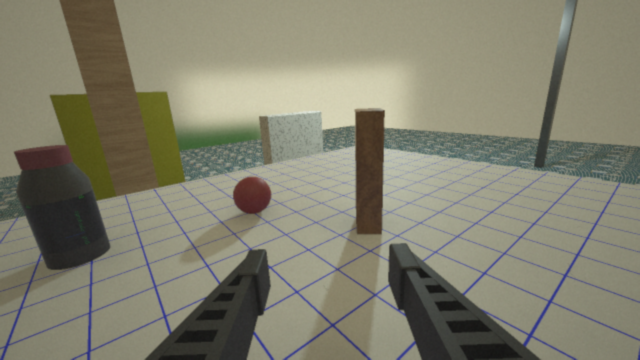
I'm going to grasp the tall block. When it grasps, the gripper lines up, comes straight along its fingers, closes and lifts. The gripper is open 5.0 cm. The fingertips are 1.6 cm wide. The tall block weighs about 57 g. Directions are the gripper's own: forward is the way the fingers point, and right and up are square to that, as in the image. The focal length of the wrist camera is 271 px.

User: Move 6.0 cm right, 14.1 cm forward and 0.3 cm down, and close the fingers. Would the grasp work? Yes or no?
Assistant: No

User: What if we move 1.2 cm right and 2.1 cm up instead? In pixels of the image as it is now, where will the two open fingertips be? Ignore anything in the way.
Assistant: (292, 221) and (419, 216)

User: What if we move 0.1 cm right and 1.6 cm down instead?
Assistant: (275, 299) and (390, 294)

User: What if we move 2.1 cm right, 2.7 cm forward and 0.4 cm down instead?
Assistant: (320, 240) and (416, 236)

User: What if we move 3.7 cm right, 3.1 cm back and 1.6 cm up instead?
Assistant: (371, 281) and (545, 274)

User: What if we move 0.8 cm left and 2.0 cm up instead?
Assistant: (243, 226) and (368, 220)

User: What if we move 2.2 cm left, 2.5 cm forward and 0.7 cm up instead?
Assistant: (231, 227) and (331, 223)

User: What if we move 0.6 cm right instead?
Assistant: (282, 267) and (402, 262)

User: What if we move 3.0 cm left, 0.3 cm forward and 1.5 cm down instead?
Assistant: (206, 295) and (317, 291)
